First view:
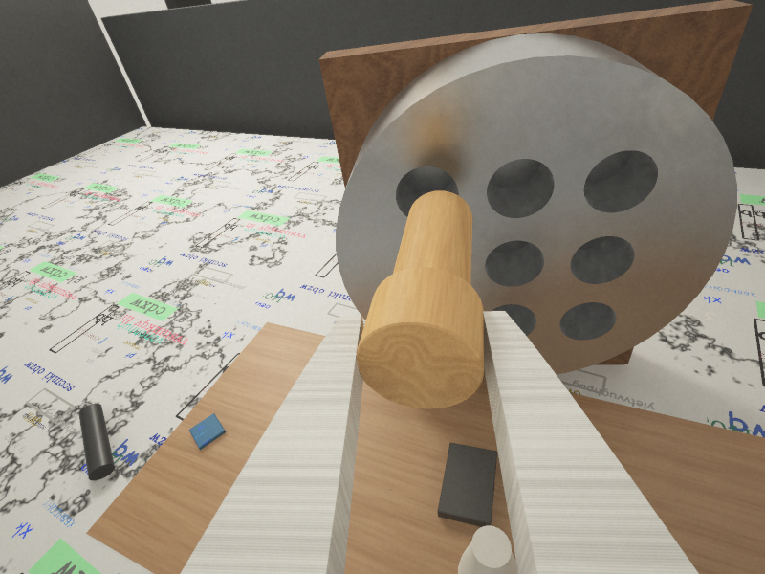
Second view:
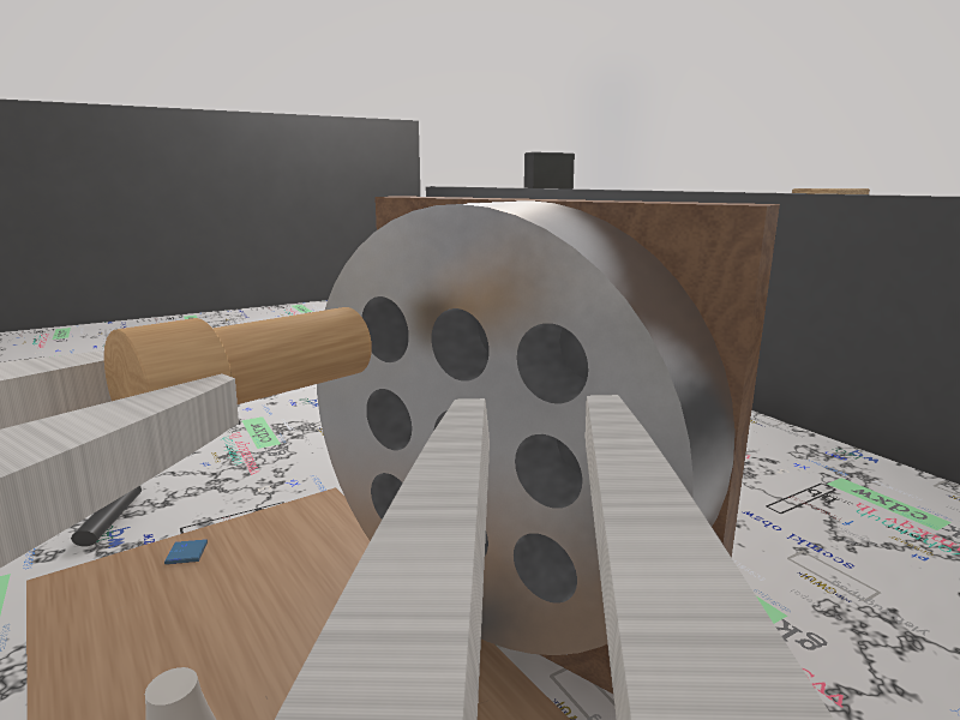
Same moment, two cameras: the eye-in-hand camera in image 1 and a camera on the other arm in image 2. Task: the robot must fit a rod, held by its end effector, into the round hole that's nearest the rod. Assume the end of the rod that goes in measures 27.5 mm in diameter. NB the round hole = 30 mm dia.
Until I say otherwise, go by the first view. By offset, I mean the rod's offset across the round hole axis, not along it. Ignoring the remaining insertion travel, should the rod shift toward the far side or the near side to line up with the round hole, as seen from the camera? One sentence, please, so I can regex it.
It should shift toward the far side.

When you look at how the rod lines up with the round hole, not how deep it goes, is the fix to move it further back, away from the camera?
Yes

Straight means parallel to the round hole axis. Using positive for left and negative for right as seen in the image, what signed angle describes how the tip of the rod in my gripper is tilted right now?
-4°

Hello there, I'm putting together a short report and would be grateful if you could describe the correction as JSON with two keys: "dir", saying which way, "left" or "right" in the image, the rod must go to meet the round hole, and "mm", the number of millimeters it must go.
{"dir": "left", "mm": 6.4}

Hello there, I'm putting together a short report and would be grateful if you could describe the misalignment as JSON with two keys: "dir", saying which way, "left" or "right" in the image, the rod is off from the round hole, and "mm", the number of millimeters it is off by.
{"dir": "right", "mm": 6.4}

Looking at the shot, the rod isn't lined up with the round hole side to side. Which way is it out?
Right
